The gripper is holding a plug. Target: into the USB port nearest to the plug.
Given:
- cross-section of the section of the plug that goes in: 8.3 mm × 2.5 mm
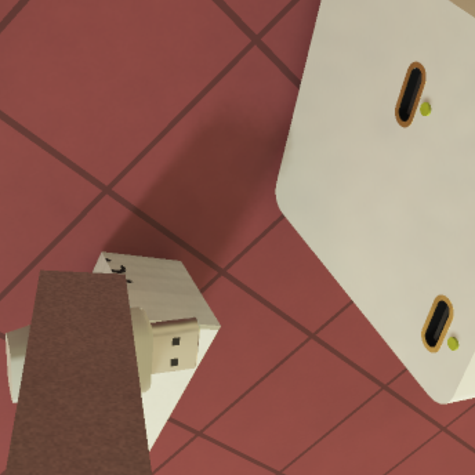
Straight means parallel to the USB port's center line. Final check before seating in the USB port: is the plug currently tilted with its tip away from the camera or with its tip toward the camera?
It is tilted with its tip 6° toward the camera.
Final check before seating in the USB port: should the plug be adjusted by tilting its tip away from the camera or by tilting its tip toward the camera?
It should be adjusted by tilting its tip 6° away from the camera.
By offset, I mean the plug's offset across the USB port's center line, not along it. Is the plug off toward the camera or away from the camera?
toward the camera
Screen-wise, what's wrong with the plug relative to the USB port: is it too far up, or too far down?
It's too far up on the screen.
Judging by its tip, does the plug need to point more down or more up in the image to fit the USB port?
up
